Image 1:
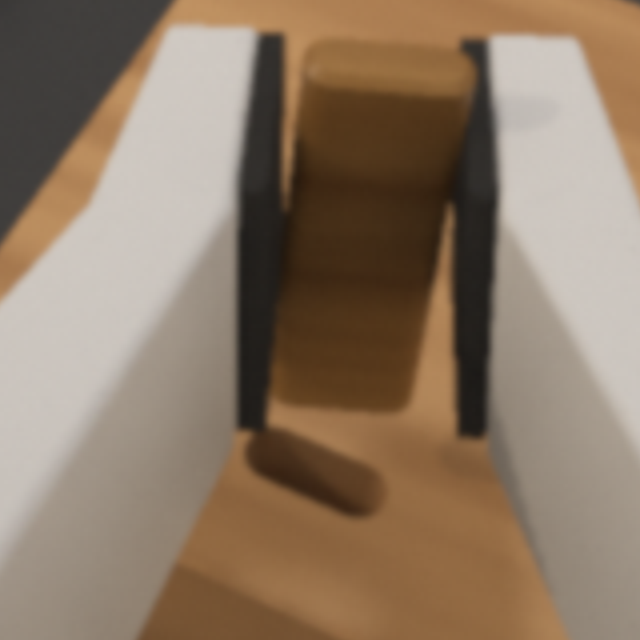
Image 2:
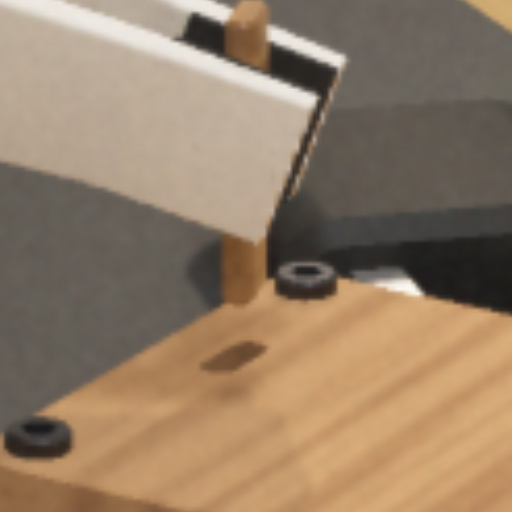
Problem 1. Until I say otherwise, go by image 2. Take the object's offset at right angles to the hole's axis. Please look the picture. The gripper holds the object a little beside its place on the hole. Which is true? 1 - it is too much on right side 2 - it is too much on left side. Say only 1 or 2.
1

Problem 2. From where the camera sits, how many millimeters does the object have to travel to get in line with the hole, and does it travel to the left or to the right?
0.8 mm, to the left

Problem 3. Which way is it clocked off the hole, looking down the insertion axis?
Counterclockwise

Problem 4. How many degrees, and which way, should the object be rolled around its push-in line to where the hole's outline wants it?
21° clockwise.

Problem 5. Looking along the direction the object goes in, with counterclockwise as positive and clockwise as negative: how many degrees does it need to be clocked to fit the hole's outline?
-21°

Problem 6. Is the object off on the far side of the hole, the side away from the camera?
No

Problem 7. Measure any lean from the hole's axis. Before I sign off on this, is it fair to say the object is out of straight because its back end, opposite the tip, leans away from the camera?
Yes
